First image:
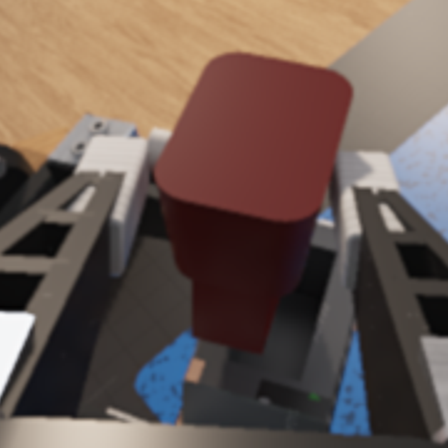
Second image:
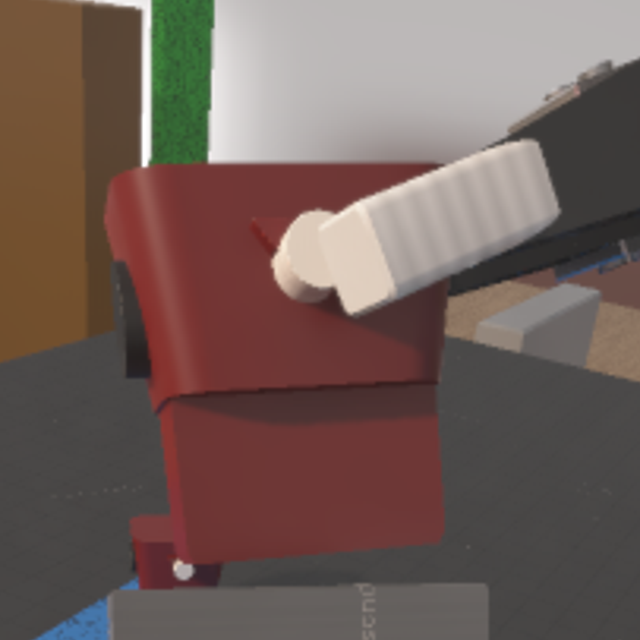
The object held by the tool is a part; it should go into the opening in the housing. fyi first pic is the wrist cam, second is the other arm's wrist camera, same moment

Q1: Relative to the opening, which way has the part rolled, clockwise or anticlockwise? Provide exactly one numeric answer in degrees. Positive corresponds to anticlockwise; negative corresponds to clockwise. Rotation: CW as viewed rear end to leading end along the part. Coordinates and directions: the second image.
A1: 1
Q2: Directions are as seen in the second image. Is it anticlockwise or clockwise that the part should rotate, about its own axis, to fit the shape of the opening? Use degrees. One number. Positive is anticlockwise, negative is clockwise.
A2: -1
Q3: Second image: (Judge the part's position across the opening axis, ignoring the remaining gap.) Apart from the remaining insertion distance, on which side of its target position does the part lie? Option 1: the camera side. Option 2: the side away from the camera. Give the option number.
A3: 1
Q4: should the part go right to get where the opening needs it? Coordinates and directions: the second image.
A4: no
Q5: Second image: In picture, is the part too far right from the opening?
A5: Yes
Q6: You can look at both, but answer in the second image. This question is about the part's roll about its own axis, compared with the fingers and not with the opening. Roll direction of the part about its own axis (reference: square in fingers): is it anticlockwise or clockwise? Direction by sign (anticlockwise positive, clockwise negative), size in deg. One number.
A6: -13
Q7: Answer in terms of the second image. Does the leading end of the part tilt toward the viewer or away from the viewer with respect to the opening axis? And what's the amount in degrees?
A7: Away, 4°
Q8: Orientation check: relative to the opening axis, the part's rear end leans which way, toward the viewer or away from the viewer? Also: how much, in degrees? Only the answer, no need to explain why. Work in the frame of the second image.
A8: Toward, 4°
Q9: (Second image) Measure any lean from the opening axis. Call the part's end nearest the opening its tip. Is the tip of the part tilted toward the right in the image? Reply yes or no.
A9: yes
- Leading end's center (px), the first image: [248, 286]
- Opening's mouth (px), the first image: [285, 302]
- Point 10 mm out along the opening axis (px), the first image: [291, 272]
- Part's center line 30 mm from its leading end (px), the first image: [256, 169]
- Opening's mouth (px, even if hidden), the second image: [286, 588]
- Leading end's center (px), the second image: [308, 554]
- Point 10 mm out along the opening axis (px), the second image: [283, 506]
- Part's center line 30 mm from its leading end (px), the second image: [284, 284]
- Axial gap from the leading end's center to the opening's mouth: 3.9 mm
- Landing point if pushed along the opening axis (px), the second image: [309, 587]
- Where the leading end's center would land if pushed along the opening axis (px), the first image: [246, 298]
